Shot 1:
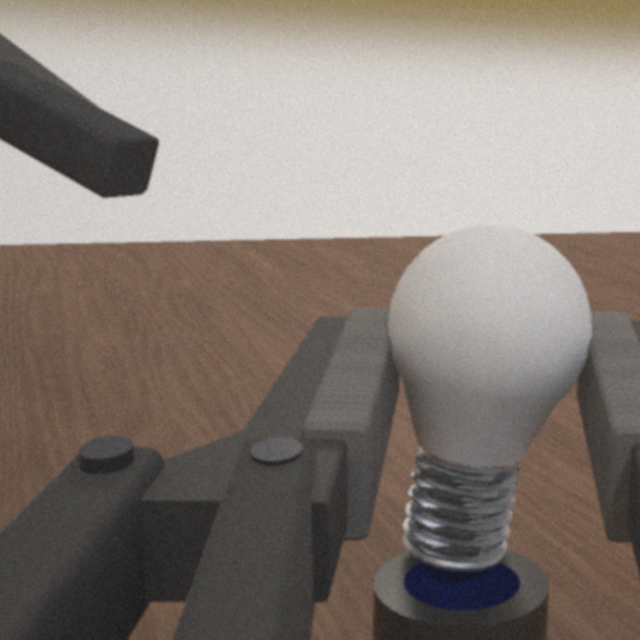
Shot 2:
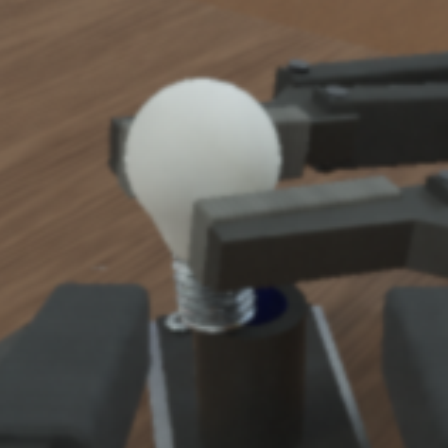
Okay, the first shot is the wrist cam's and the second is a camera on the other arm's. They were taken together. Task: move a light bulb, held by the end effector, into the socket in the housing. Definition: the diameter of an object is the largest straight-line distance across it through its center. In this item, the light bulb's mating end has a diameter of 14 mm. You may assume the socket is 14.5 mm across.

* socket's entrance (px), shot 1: (462, 581)
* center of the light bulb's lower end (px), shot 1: (453, 548)
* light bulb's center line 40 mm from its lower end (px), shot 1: (503, 249)
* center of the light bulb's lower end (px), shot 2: (216, 314)
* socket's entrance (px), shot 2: (249, 303)
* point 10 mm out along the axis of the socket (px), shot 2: (248, 258)
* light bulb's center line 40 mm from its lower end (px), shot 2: (198, 100)
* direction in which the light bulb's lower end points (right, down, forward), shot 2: [0.04, 0.87, 0.49]
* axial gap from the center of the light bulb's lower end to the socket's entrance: 0.9 mm
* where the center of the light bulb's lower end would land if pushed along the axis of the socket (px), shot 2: (217, 318)
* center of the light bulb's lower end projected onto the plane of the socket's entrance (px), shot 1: (453, 554)
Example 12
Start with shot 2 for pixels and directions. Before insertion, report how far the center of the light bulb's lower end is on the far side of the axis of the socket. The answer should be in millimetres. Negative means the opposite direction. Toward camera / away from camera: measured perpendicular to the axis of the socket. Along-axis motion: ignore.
-4.4
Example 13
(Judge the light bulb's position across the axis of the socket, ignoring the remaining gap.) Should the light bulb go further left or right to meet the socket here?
right
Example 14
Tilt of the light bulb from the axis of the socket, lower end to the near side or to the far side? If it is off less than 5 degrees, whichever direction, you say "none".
near side
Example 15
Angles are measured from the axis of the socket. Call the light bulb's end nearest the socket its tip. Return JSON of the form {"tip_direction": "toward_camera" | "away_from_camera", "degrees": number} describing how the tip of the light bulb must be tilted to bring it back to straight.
{"tip_direction": "away_from_camera", "degrees": 6}
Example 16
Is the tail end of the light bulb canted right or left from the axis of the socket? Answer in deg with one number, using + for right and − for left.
-3
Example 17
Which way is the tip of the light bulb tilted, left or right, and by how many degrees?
Right, 3 degrees
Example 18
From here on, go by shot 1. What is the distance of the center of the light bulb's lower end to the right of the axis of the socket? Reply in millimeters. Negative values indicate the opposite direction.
-1.3
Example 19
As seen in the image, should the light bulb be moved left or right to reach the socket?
Right
